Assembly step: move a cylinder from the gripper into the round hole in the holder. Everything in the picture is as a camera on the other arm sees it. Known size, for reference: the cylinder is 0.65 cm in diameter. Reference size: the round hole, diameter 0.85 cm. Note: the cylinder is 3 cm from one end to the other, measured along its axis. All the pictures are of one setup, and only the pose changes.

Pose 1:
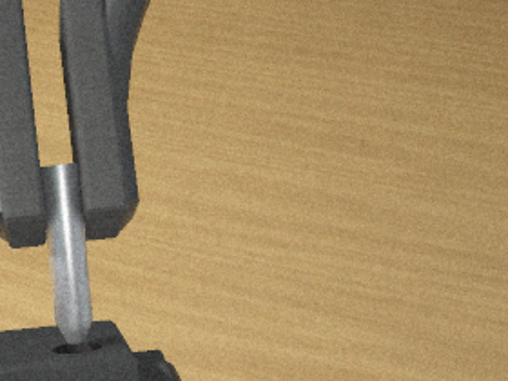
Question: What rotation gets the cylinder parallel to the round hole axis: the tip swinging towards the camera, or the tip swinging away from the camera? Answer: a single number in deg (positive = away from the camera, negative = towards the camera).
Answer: 0

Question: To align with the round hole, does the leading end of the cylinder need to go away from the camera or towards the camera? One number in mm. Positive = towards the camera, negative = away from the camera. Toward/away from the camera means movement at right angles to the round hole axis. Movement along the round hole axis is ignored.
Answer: 0.0

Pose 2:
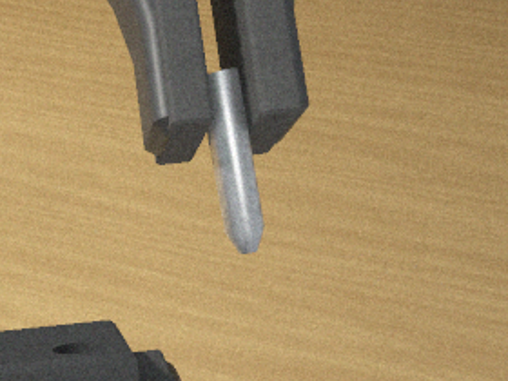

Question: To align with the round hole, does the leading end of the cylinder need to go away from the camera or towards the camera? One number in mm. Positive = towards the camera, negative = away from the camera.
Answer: 6.2

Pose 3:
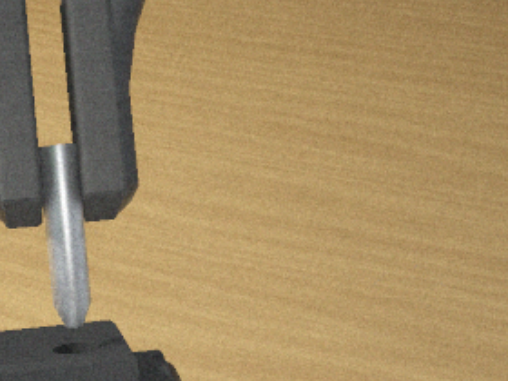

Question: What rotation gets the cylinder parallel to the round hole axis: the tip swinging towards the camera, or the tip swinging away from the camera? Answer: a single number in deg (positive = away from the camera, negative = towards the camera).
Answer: 0

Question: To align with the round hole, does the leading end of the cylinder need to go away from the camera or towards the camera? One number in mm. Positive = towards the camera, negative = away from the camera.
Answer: -1.6

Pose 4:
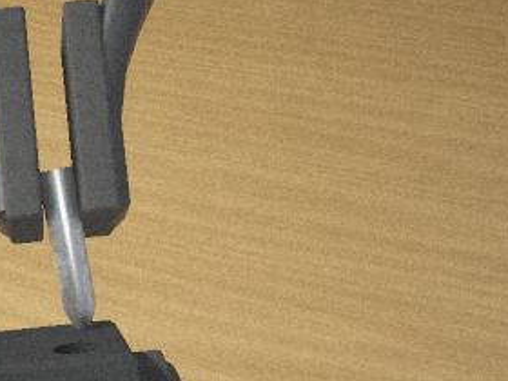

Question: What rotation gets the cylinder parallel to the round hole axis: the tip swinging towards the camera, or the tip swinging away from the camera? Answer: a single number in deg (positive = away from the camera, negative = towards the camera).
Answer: 0

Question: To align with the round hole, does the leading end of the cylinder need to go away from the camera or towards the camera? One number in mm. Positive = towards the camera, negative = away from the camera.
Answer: 15.3
